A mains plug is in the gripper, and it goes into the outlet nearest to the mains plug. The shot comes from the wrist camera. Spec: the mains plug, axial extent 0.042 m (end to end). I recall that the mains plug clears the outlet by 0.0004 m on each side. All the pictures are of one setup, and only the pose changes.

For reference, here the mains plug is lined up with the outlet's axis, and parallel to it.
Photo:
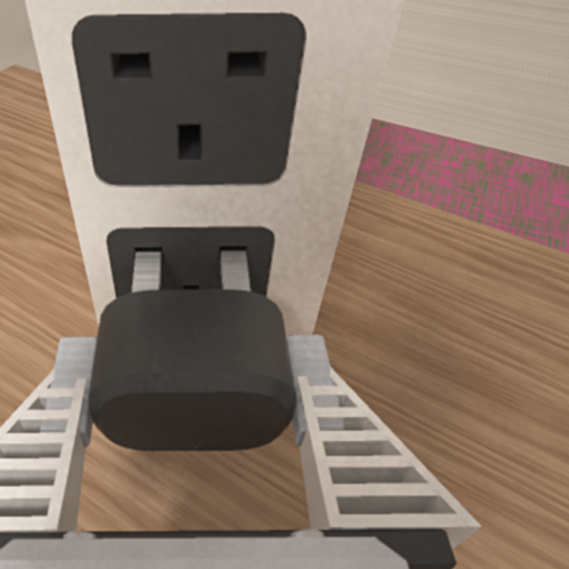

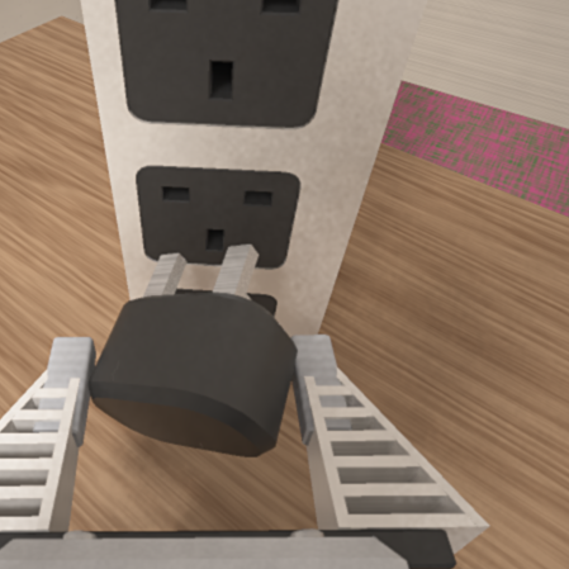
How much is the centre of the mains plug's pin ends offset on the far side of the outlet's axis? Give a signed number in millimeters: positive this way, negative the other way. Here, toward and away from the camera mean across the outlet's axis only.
3.8
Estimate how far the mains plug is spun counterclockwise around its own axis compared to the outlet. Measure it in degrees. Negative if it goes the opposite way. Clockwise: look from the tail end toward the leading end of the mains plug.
32
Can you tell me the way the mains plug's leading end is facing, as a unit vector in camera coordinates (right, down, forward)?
[0.32, -0.80, 0.51]

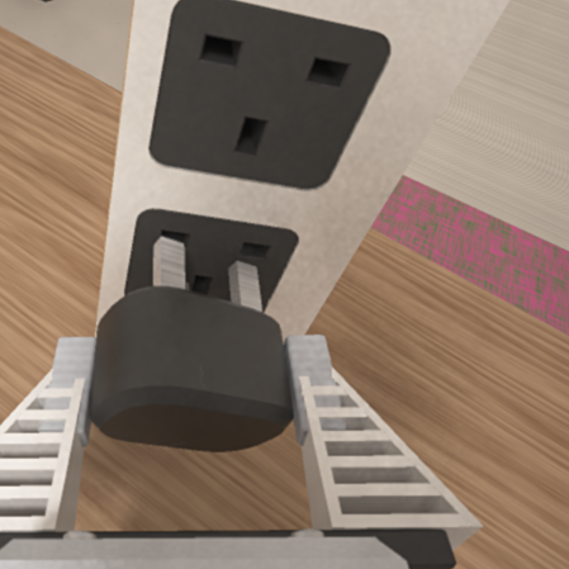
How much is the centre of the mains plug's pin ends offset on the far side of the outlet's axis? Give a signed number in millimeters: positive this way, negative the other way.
-2.9
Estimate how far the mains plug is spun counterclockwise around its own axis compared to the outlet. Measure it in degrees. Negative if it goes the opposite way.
-18
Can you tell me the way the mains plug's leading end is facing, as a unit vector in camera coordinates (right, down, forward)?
[-0.03, -0.81, 0.58]

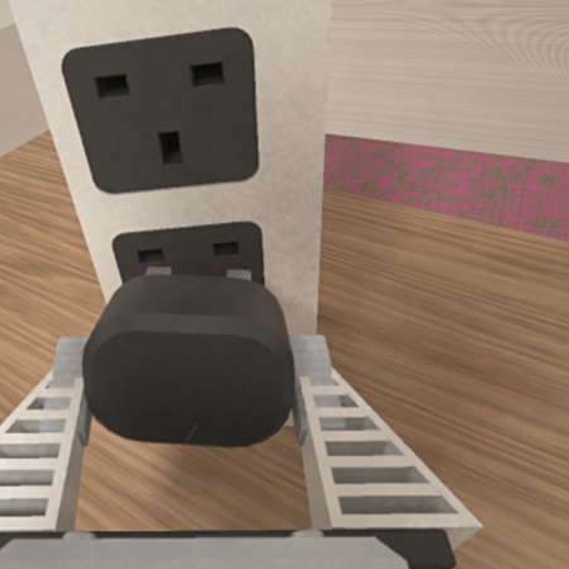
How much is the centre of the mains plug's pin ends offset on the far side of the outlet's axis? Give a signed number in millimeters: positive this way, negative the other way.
0.5
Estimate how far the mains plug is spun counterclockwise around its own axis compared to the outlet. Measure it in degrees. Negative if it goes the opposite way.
-7
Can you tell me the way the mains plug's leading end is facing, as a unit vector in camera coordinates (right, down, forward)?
[0.08, -0.34, 0.94]

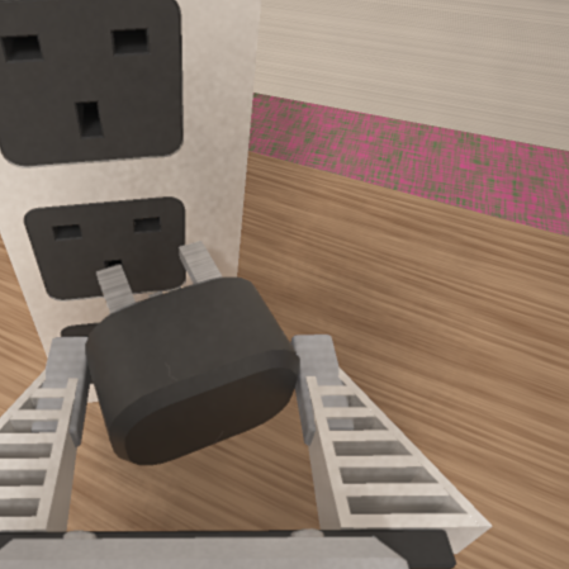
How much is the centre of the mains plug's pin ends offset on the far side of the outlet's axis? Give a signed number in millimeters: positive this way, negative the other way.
-0.7
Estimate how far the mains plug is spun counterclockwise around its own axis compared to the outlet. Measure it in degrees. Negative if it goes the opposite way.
2
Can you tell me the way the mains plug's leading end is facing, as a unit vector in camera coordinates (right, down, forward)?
[-0.36, -0.67, 0.65]

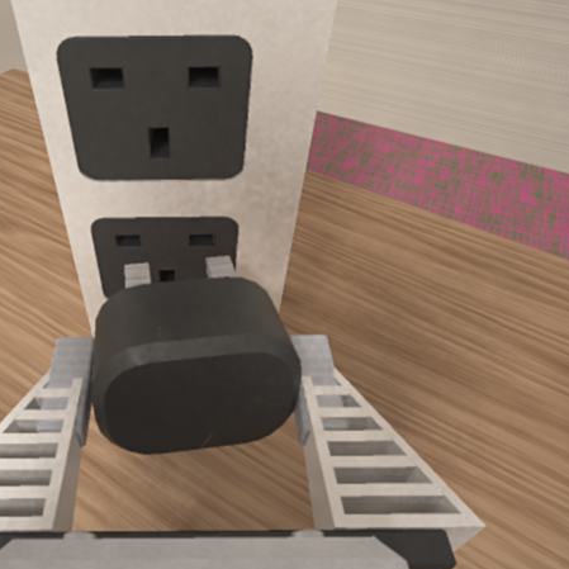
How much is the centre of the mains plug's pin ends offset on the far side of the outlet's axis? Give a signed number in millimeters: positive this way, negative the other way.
-4.6
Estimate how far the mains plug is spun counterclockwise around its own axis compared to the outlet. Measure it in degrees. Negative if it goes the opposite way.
0
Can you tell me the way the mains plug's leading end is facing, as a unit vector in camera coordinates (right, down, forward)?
[-0.13, -0.50, 0.86]

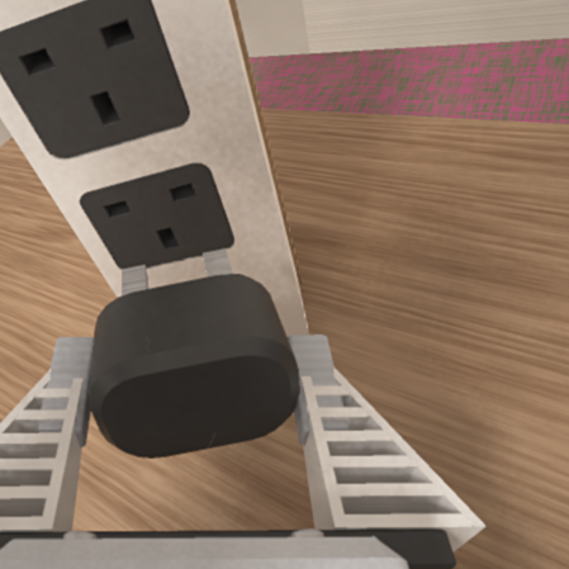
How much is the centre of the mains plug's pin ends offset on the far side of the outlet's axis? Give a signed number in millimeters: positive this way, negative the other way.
-2.5
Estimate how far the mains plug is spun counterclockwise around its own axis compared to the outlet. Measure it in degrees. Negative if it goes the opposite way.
-9
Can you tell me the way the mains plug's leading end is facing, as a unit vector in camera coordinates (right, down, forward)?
[-0.10, -0.55, 0.83]

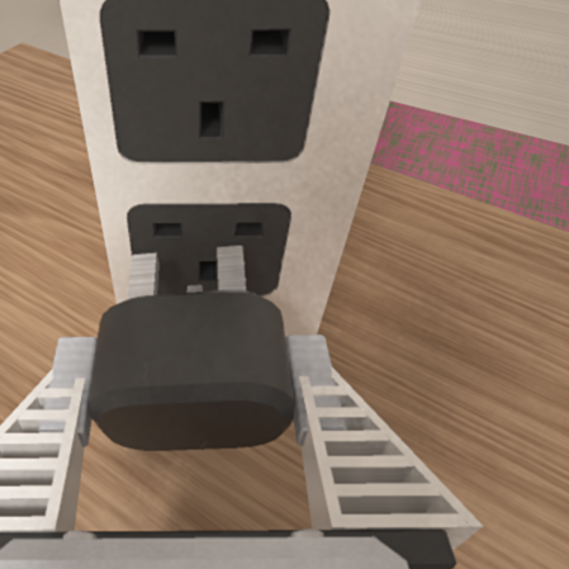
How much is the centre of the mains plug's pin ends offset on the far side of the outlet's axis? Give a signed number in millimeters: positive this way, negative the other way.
0.0
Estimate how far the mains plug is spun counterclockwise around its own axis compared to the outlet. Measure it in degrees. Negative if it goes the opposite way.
8
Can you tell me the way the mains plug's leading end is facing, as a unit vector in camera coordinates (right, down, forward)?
[0.01, -0.77, 0.64]
